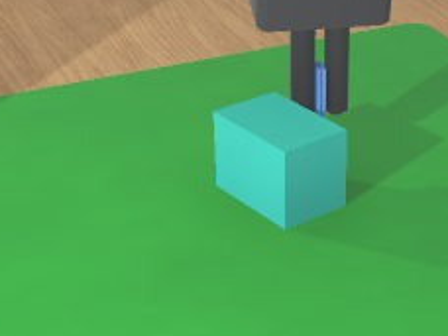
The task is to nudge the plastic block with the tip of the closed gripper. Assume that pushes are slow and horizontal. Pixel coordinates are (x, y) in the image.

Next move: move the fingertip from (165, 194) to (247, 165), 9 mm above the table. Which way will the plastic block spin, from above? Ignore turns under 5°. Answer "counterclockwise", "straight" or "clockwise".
clockwise
